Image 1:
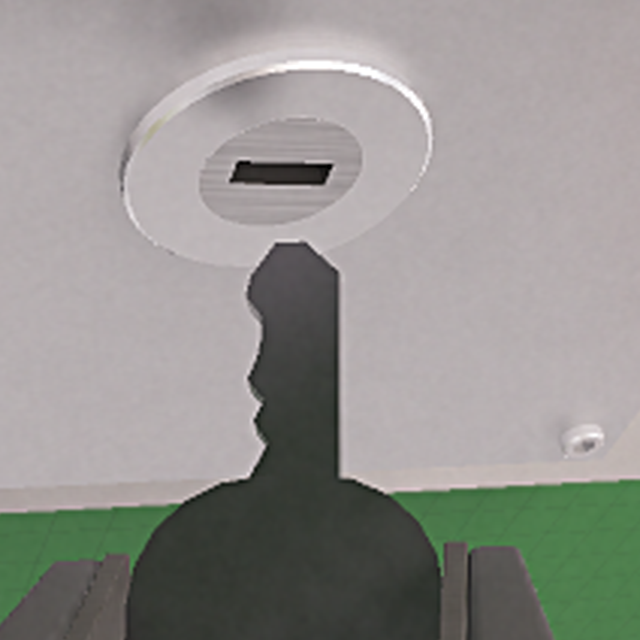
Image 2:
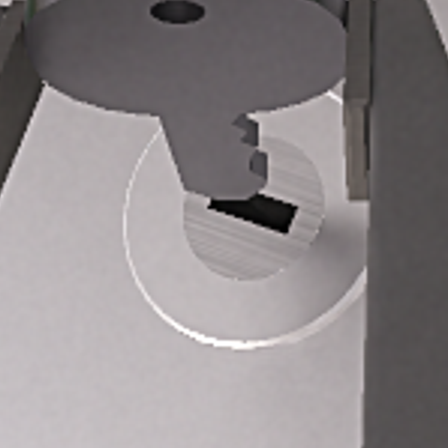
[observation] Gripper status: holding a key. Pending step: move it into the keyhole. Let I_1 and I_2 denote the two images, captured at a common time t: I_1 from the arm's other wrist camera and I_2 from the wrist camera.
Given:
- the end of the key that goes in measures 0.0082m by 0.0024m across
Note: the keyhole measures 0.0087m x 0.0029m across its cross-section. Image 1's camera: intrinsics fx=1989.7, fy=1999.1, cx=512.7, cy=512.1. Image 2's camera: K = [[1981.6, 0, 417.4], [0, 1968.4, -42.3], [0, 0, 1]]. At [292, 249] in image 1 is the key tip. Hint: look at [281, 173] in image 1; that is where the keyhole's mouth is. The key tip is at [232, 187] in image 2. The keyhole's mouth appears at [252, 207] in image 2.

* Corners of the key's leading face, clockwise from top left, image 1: [275, 242], [305, 241], [308, 256], [279, 257]
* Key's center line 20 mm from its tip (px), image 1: [289, 473]
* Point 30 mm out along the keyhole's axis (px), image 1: [368, 475]
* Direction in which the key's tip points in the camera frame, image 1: [-0.03, -0.93, 0.37]
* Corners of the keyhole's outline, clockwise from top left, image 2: [219, 179], [298, 206], [287, 235], [207, 208]
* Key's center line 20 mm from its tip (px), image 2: [208, 100]
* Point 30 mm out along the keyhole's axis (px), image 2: [129, 113]
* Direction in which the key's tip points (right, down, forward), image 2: [0.02, 0.46, 0.89]
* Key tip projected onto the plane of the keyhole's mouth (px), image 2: [261, 209]
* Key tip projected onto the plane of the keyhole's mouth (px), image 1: [270, 173]
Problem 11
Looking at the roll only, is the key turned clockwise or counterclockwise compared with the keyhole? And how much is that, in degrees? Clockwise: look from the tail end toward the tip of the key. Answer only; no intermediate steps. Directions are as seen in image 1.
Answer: 24° counterclockwise
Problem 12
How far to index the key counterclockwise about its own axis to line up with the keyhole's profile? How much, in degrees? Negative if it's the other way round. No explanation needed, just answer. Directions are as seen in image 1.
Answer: -24
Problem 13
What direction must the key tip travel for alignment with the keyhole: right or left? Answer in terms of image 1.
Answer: Right
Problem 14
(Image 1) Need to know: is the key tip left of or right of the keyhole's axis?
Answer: Left
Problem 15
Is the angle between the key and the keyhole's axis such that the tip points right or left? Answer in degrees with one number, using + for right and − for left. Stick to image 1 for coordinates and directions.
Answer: 14
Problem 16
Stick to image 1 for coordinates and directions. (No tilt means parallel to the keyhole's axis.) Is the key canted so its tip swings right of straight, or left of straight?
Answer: Right
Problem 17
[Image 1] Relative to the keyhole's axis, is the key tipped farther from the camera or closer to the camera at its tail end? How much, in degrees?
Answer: 4° farther
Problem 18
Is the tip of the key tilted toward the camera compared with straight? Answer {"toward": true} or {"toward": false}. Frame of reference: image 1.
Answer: {"toward": true}
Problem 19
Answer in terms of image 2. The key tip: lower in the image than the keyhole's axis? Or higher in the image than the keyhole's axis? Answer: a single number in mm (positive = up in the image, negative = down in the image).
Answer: -0.3
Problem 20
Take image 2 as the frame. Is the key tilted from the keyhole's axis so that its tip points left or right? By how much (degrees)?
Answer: 14° left
